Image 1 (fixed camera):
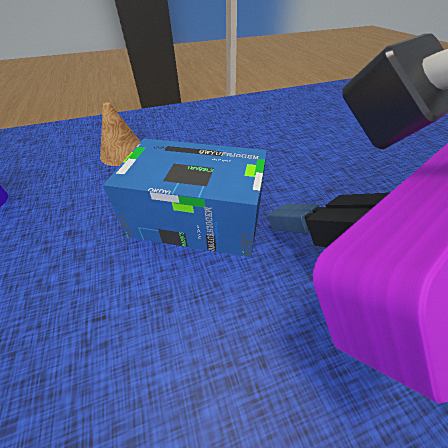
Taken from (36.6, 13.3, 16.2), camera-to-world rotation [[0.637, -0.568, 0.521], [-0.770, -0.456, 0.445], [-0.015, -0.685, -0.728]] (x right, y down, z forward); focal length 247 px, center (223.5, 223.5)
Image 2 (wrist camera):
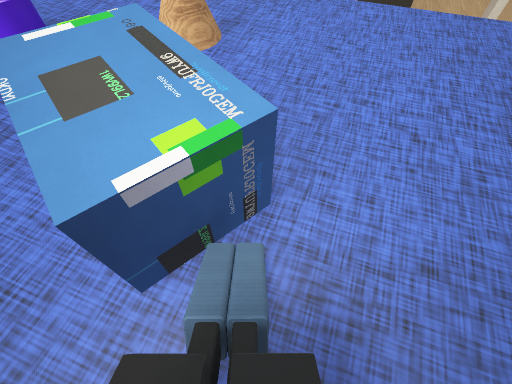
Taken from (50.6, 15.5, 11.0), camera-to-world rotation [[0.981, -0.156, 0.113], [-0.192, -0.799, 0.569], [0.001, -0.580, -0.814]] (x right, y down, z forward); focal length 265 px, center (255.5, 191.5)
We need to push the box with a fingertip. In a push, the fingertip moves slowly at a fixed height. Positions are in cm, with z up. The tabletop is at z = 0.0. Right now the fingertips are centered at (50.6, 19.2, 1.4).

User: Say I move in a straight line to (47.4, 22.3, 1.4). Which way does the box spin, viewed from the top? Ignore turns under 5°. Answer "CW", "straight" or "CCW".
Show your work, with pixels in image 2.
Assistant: The push goes from (236, 259) to (150, 205).
In image 2, it goes mostly left.
The center of mass is at (138, 131). Projected to the push's height, it's at (148, 152).
The push's line passes below the center of mass.
Pushing left, below the center of mass, turns it clockwise.
Answer: CW
